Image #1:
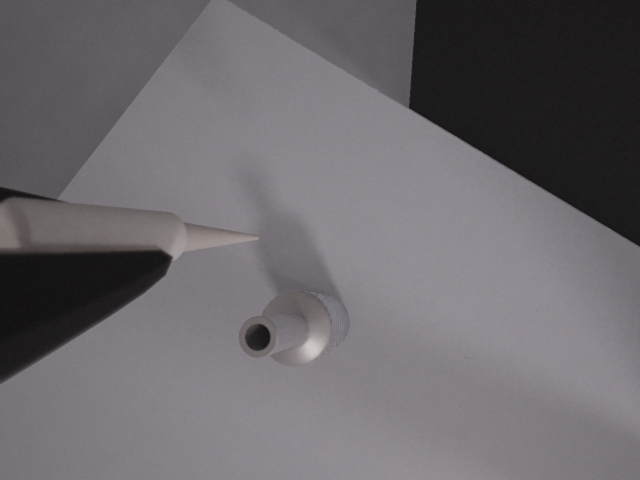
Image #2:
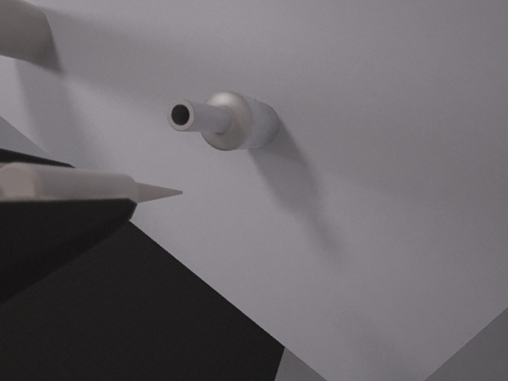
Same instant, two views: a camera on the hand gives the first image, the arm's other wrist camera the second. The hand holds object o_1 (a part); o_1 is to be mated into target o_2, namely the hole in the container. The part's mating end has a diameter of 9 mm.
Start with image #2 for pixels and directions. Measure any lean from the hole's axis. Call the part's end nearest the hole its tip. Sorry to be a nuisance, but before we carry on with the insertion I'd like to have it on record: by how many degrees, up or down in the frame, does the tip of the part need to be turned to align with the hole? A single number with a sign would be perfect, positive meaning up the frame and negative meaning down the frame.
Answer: +9°

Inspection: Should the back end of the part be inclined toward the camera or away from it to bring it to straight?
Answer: The back end should be inclined 8° away from the camera.

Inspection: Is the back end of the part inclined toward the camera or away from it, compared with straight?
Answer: The back end is inclined 8° toward the camera.

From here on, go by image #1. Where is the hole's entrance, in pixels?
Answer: (257,337)

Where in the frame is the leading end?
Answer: (257,237)

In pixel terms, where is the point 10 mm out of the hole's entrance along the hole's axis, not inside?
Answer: (248,339)

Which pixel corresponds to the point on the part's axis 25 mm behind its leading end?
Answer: (220,237)

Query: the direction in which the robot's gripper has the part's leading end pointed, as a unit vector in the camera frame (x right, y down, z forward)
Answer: [0.32, 0.00, 0.95]

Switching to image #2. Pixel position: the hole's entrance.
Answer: (180,114)

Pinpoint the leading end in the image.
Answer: (181,192)

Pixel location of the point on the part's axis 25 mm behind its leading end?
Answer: (156,192)

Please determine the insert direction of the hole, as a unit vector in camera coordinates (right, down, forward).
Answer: [0.30, -0.16, 0.94]

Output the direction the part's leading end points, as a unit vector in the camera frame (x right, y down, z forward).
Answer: [0.17, 0.00, 0.99]

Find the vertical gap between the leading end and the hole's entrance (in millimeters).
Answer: 6.0

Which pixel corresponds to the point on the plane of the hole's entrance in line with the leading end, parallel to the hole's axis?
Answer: (187,190)

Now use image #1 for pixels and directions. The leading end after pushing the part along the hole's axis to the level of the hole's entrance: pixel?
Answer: (262,239)

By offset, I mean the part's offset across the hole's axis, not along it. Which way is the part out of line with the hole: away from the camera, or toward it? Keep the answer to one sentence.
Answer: It is out of line away from the camera.

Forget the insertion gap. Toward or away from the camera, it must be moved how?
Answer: Toward the camera
